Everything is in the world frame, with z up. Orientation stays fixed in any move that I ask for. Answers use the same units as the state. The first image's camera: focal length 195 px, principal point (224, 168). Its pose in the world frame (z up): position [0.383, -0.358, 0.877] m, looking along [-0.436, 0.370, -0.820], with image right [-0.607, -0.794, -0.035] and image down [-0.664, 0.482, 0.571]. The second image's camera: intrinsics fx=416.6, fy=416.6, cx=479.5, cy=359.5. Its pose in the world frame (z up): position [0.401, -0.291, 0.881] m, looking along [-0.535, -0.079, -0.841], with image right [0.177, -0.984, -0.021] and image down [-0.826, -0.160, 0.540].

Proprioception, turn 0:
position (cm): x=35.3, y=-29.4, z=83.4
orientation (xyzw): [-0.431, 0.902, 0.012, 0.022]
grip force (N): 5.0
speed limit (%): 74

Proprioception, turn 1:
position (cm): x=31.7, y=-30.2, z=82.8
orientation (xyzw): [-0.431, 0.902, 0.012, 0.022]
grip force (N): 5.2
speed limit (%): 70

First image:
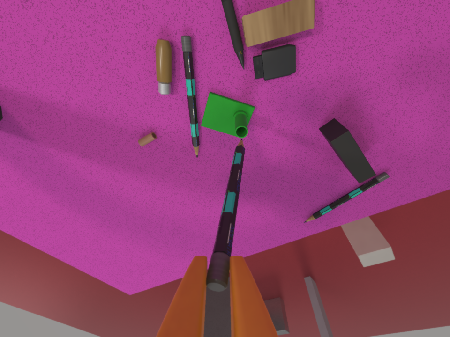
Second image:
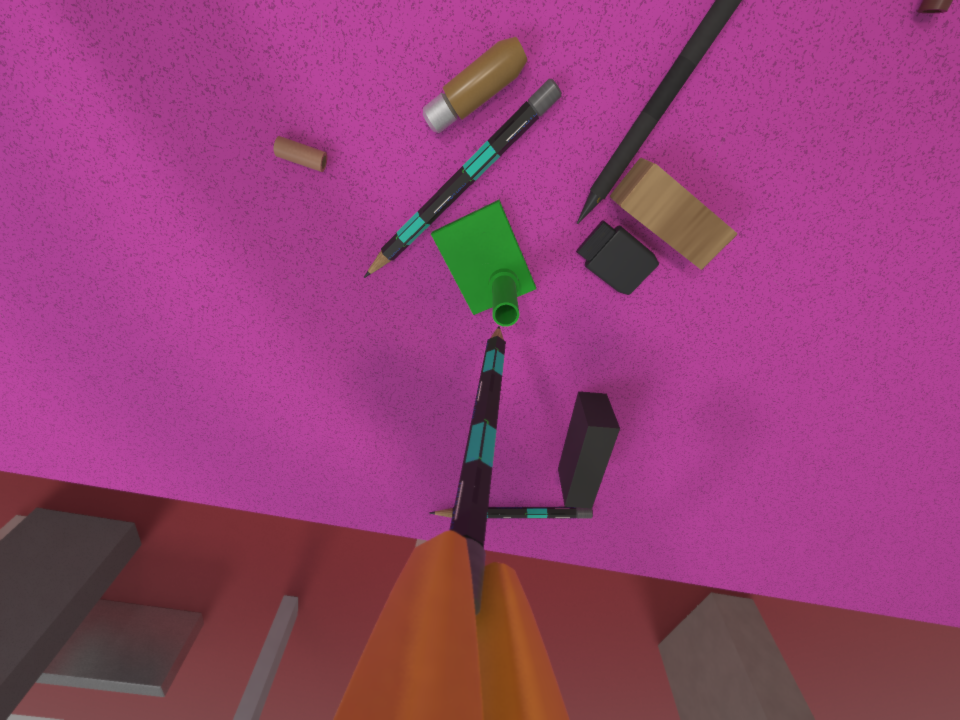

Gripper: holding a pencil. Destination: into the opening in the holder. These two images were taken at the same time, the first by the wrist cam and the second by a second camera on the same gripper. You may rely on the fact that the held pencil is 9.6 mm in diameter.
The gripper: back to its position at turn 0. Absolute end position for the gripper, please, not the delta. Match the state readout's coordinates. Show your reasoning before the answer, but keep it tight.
Now at x=31.7, y=-30.2, z=82.8
Move by x=3.6, y=0.8, z=0.6
x: 31.7 + 3.6 = 35.3
y: -30.2 + 0.8 = -29.4
z: 82.8 + 0.6 = 83.4
Final answer: x=35.3, y=-29.4, z=83.4
